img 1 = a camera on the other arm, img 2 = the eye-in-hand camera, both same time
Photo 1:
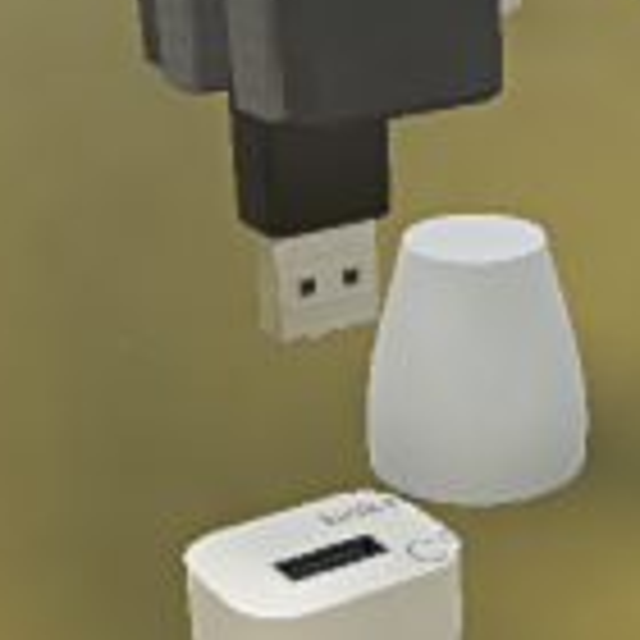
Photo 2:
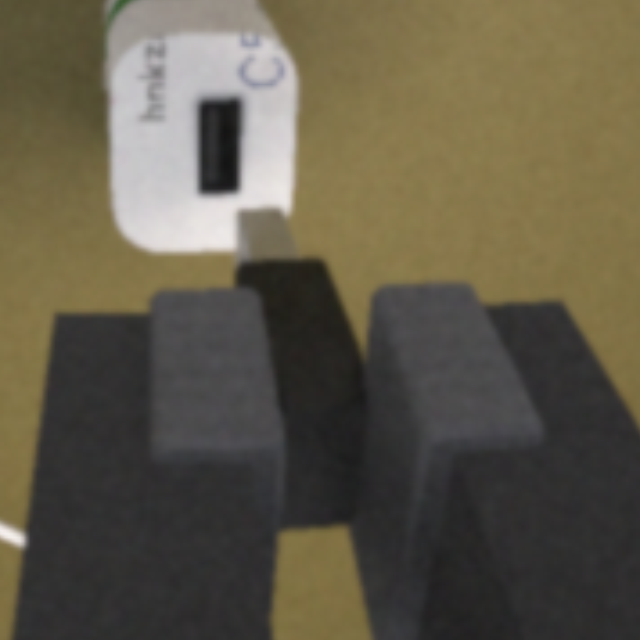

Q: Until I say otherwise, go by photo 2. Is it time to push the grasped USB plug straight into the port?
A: Yes. It's lined up and straight, so guide it straight in.
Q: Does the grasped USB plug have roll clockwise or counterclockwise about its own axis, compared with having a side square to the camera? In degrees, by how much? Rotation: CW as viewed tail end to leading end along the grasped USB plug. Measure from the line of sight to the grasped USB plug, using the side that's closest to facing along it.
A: clockwise, 16 deg
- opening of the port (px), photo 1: [331, 557]
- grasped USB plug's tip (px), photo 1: [321, 326]
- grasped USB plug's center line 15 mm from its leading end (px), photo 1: [313, 191]
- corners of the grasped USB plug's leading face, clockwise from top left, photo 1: [260, 331], [358, 307], [380, 320], [281, 345]
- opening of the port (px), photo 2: [219, 147]
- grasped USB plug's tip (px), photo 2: [257, 261]
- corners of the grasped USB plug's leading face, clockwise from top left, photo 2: [236, 207], [282, 205], [277, 312], [232, 314]
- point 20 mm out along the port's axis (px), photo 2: [242, 223]
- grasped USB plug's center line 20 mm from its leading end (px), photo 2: [292, 380]
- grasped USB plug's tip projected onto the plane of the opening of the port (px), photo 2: [222, 146]
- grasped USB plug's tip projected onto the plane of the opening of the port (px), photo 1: [333, 558]
